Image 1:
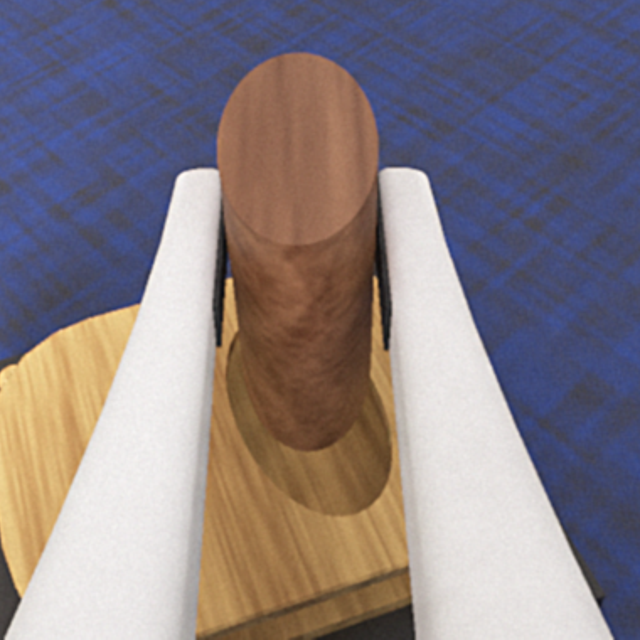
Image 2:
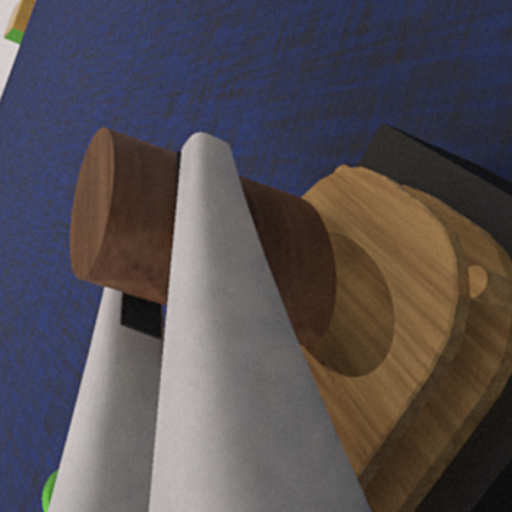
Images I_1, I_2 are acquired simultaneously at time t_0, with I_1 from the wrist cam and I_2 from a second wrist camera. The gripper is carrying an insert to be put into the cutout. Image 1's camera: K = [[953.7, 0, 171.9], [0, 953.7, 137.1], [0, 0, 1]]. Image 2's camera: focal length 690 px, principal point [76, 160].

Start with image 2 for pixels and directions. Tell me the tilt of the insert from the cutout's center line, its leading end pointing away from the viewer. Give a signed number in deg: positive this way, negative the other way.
-1
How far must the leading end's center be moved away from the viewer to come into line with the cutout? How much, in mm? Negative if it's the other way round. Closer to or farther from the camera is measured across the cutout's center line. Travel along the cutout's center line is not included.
-3.7
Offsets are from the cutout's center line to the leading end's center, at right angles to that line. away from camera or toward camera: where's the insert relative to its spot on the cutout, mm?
away from camera, 3.7 mm
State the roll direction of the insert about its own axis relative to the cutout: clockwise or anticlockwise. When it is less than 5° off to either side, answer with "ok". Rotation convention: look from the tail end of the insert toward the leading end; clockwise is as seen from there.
Clockwise
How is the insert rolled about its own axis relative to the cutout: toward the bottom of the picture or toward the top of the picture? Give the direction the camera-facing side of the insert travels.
Down
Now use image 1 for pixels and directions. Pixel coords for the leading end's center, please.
[306, 348]
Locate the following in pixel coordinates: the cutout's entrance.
[305, 403]
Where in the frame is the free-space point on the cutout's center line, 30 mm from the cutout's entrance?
[306, 272]
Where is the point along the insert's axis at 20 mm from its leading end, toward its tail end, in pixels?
[302, 261]
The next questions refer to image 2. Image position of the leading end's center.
[298, 266]
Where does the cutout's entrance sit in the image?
[332, 298]
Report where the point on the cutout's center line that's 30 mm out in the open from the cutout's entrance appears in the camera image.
[191, 247]
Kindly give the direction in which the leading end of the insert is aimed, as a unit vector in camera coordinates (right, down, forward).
[0.92, 0.32, 0.23]
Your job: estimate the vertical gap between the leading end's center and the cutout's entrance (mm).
6.6 mm
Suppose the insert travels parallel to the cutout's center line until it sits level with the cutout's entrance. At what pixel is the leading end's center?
[326, 277]
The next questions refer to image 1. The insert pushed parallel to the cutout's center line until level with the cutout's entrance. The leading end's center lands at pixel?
[305, 374]
